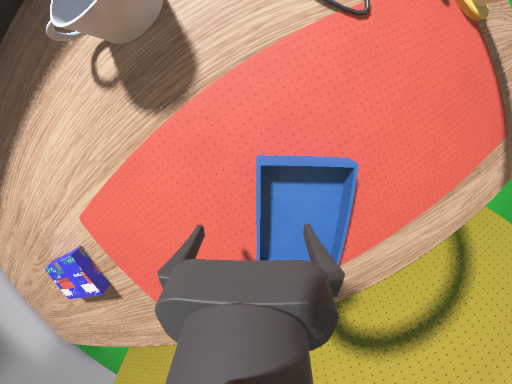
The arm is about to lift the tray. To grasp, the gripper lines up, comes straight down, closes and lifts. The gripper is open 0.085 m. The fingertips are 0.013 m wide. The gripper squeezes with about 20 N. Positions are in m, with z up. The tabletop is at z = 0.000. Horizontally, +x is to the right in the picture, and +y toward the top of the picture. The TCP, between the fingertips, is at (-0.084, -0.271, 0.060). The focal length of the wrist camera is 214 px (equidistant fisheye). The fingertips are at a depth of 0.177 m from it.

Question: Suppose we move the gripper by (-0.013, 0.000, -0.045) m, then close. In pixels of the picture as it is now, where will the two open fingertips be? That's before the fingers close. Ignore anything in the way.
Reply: (202, 207) and (283, 206)

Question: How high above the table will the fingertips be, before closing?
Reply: 0.014 m

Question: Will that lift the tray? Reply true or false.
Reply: true
